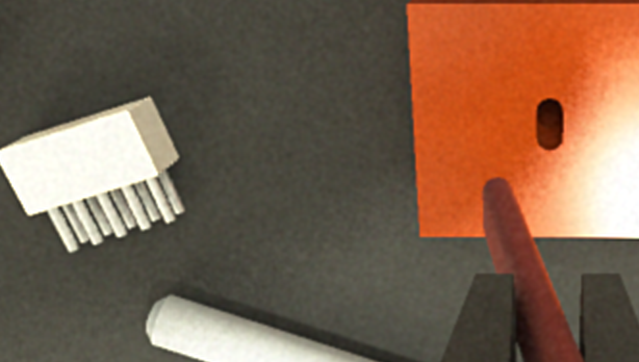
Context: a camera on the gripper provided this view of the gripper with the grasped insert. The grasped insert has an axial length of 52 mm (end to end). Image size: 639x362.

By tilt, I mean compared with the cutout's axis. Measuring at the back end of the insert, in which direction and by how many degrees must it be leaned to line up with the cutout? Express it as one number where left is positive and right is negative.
+10°
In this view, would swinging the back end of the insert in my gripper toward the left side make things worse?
No
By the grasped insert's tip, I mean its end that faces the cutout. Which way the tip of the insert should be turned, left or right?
It should be turned to the right.
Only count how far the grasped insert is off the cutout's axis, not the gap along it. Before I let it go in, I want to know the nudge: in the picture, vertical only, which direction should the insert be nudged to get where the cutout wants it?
Down
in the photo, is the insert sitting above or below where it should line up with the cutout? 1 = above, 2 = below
1
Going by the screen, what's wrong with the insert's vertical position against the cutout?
It's high
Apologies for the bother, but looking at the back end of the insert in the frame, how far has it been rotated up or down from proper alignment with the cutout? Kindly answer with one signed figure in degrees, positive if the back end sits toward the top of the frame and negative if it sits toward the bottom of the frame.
-3°
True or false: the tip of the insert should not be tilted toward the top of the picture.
True
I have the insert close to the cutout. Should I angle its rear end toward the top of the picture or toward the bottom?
Top
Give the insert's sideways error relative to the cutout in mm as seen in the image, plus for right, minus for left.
-6.0 mm
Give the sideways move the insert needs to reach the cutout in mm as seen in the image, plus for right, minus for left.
+6.0 mm
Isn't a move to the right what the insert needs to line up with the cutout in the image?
Yes
